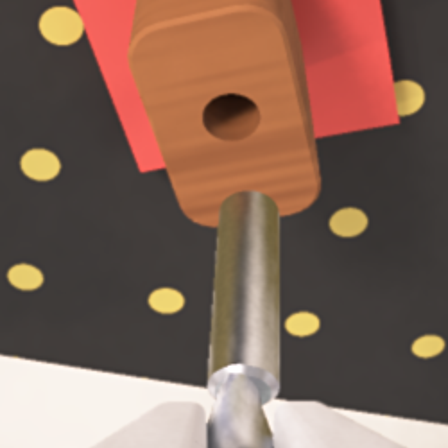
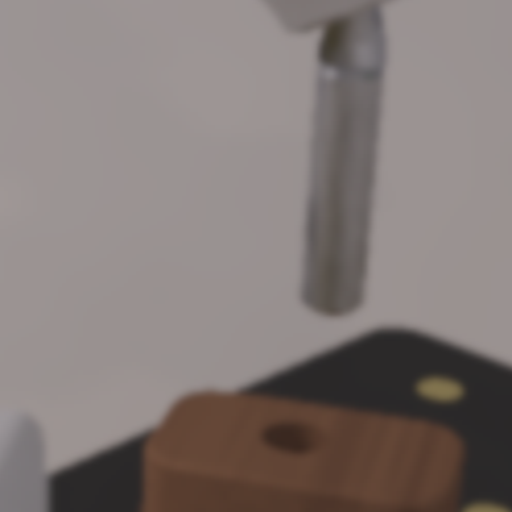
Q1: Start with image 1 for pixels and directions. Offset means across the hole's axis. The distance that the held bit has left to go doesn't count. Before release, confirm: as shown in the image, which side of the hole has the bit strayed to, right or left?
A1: Right
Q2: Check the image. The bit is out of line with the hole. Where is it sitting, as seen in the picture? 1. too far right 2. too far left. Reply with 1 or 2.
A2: 1
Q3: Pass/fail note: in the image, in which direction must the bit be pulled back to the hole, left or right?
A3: Left
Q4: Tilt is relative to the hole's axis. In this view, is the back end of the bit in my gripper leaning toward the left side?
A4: Yes
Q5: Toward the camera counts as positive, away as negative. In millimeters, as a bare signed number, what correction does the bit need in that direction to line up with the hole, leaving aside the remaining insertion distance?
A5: 2.7
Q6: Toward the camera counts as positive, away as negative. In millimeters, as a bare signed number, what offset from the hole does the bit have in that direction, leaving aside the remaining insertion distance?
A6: -2.7
